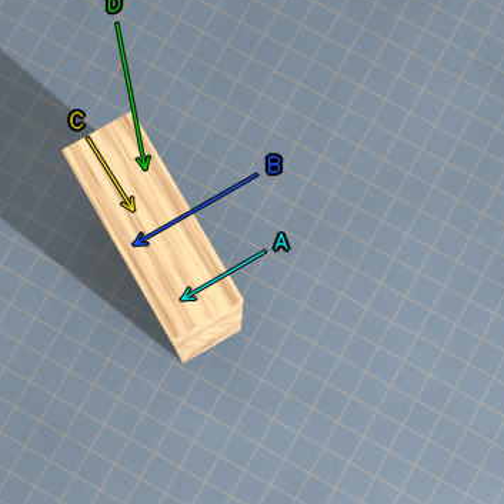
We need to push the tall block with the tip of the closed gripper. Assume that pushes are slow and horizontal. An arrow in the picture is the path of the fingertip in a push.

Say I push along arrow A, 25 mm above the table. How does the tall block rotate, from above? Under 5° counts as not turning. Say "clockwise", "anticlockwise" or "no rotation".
clockwise
